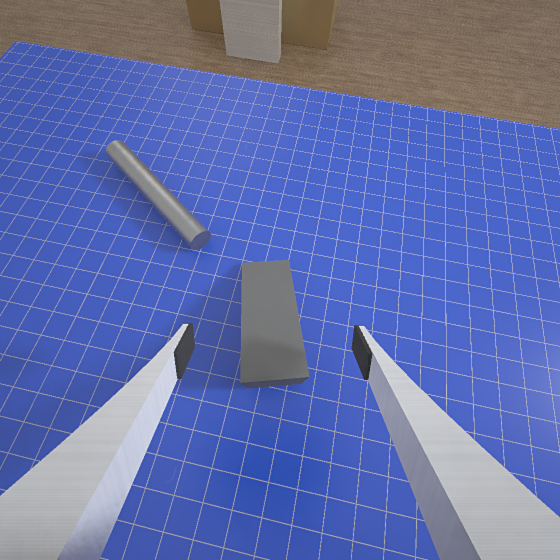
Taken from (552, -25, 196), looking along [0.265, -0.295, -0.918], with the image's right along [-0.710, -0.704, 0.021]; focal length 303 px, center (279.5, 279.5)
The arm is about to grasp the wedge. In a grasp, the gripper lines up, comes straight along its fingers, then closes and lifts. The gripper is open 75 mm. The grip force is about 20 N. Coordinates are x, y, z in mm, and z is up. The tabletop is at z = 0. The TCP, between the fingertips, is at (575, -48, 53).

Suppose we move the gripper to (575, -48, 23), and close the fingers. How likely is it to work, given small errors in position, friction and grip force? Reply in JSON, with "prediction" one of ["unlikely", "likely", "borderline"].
{"prediction": "likely"}

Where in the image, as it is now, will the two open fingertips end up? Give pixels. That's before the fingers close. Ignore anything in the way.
(207, 347) and (340, 348)
